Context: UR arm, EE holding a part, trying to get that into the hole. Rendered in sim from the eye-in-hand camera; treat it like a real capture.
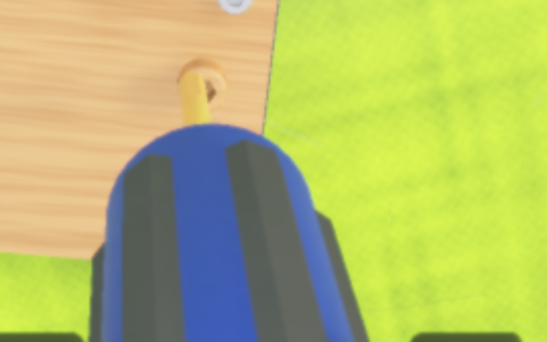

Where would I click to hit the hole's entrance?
(202, 91)
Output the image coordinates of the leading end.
(191, 82)
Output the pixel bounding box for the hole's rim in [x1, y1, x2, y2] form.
[188, 79, 215, 104]
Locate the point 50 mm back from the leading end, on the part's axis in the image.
(211, 233)
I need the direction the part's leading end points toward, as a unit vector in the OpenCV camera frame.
[-0.07, -0.50, 0.86]
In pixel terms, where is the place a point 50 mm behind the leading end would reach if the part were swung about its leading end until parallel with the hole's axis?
(188, 258)
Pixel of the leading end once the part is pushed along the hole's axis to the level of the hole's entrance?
(192, 74)
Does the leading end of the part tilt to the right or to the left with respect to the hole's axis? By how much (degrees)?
left, 3 deg
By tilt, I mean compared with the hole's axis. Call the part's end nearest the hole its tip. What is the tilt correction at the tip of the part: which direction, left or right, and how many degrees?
Right, 3°
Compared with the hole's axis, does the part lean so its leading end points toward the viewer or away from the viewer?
away
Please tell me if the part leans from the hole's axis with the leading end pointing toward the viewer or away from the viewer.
away
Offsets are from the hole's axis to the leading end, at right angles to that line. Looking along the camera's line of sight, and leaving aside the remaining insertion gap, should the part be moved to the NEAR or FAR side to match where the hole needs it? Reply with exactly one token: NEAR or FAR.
FAR
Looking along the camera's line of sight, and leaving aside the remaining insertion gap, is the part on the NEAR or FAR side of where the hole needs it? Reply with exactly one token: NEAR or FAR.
NEAR
